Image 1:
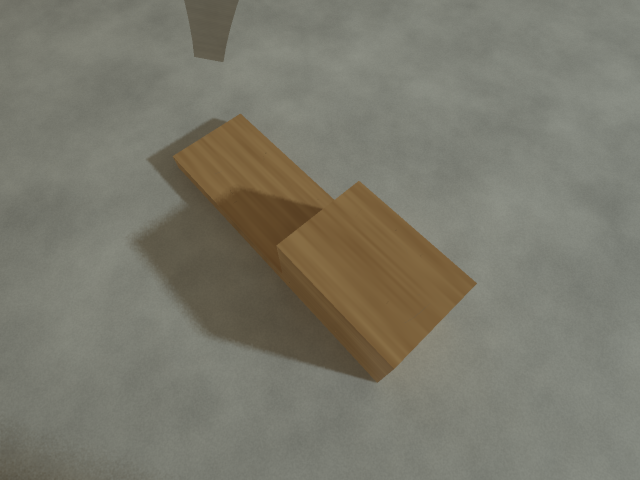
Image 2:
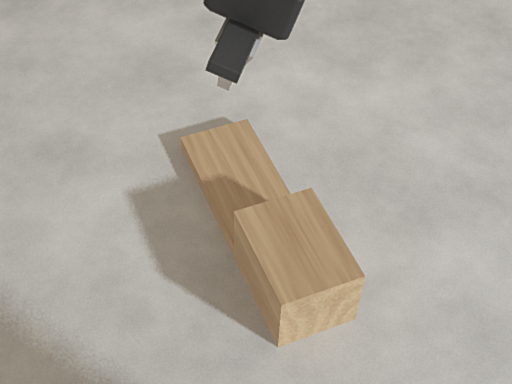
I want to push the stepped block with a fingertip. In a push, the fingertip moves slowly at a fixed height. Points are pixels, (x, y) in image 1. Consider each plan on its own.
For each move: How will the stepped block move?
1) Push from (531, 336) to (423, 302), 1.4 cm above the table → It slides along with almost no turn.
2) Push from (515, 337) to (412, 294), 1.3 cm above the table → It slides along with almost no turn.
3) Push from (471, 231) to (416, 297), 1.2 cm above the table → It slides, and turns clockwise by about 10° (seen from above).
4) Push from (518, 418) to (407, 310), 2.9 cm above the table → It slides along with almost no turn.
